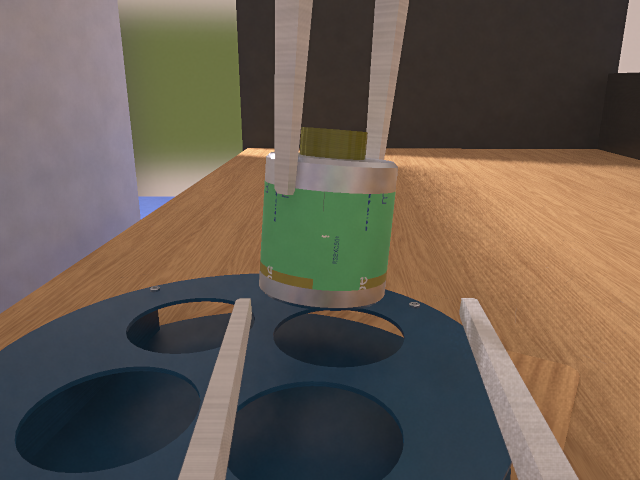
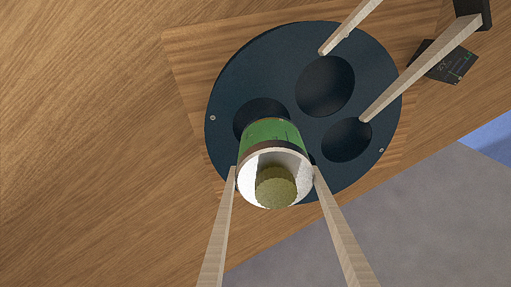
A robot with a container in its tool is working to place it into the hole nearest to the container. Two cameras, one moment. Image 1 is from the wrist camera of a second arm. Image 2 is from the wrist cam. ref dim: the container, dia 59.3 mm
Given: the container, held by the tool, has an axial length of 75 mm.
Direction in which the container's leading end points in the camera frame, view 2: [-0.01, -0.50, 0.87]
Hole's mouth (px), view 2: (262, 125)
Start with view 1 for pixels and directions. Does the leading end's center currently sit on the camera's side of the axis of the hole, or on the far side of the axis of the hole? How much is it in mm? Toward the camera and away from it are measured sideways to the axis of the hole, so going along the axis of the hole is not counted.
0.3 mm to the camera's side
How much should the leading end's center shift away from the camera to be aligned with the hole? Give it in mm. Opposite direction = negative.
0.3
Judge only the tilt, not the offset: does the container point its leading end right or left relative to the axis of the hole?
Left
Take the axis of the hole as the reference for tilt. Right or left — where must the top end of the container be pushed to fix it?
It must be pushed to the left.
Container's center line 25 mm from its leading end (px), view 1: (325, 239)
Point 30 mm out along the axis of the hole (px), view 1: (339, 275)
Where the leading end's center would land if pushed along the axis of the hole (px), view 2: (266, 130)
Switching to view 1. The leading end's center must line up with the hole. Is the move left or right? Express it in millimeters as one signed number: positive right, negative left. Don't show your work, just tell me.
8.3
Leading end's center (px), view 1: (321, 290)
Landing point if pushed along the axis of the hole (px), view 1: (321, 333)
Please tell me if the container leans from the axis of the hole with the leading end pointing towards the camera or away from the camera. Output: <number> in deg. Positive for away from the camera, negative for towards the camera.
-5
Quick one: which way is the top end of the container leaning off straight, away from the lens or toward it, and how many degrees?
Away from the lens, 5°
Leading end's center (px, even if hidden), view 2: (270, 140)
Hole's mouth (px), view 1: (338, 333)
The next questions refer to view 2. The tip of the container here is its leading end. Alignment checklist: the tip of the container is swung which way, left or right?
right
